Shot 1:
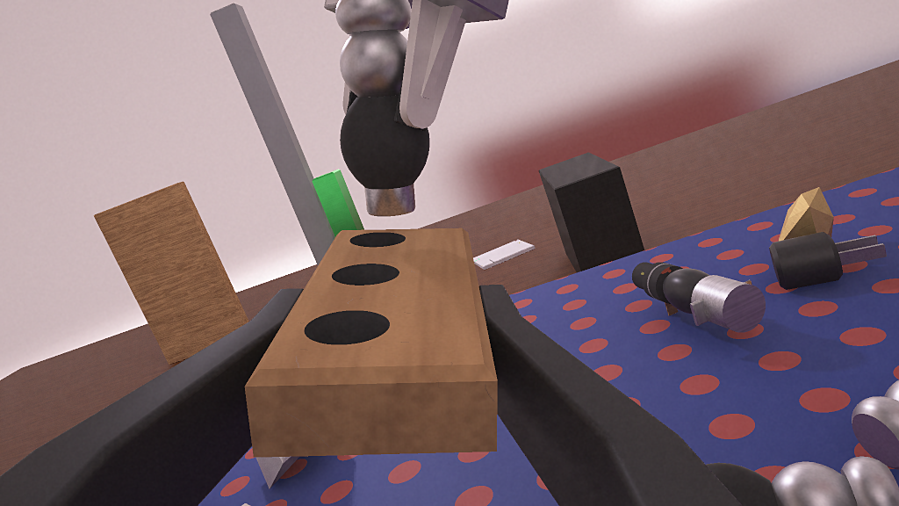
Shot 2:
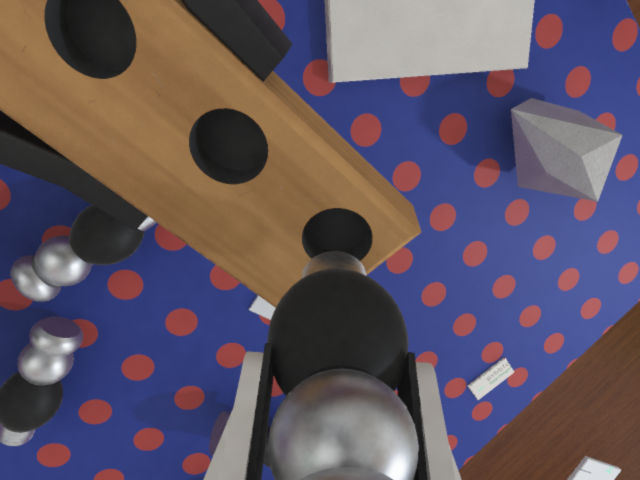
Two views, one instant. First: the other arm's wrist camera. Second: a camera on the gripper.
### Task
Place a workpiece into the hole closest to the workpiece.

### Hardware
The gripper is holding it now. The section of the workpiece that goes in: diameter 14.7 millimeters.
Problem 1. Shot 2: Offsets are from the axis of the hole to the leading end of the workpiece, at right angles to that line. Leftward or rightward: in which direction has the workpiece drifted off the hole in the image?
Leftward
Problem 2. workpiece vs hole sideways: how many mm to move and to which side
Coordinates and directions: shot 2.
0.7 mm, right
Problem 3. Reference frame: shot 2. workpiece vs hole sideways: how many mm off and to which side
0.7 mm, left
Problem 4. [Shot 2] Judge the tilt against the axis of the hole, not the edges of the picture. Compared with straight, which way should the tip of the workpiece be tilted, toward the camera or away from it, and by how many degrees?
Toward the camera, 2°
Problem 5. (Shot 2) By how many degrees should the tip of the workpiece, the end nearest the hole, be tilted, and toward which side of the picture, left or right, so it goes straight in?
2° to the right
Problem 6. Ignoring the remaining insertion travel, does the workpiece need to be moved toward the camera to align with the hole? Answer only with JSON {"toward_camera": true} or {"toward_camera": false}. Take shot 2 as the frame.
{"toward_camera": true}
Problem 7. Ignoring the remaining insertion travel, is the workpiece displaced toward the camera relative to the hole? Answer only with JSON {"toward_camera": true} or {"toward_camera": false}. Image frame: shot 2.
{"toward_camera": false}
